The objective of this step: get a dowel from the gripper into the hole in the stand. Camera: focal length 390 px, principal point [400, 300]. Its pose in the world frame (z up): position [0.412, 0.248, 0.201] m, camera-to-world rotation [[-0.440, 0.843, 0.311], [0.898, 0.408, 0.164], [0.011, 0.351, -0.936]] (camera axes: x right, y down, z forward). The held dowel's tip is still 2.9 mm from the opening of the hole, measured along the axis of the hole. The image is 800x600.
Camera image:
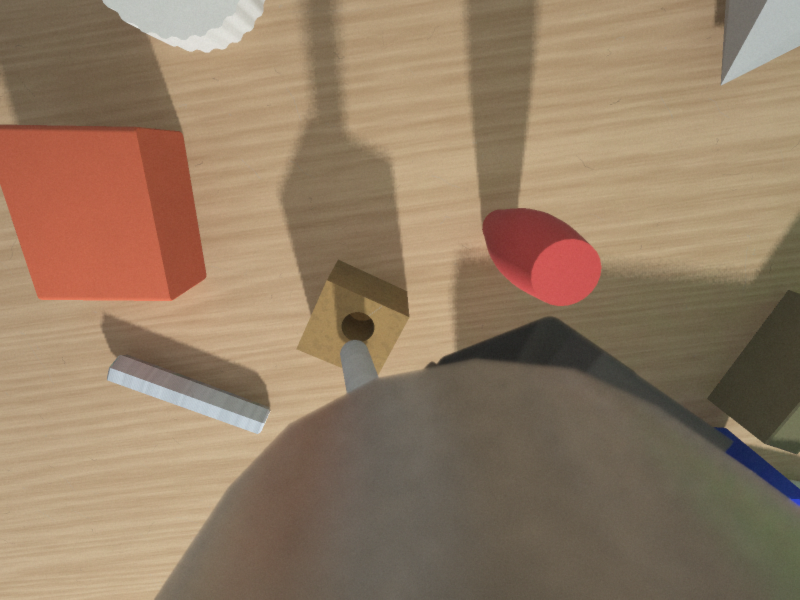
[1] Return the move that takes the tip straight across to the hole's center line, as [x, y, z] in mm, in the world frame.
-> [-9.0, -2.8, 0.0]
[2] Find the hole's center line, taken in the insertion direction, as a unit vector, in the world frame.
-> [0.00, 0.00, -1.00]
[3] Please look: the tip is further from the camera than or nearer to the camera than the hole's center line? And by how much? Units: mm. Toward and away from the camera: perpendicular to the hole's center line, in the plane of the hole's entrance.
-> 9.4 mm further
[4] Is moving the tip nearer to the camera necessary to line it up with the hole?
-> Yes
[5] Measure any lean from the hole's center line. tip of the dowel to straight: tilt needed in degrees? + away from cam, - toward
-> -10°
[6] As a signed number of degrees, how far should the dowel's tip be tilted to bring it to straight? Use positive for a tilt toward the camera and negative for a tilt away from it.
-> +10°
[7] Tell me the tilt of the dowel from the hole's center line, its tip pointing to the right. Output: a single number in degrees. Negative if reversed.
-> -9
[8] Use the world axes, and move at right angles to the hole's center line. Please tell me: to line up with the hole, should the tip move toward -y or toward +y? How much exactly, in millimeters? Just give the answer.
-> 2.8 mm -y
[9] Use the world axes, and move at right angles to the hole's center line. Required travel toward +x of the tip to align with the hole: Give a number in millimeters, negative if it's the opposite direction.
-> -9.0
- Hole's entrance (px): [358, 327]
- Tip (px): [354, 353]
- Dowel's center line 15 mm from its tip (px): [358, 369]
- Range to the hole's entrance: 14.4 cm
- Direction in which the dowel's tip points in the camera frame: [-0.21, -0.22, 0.95]
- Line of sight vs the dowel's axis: 21°
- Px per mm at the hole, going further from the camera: 2.5
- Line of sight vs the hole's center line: 25°
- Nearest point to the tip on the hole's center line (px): [357, 330]
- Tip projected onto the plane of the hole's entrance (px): [355, 349]
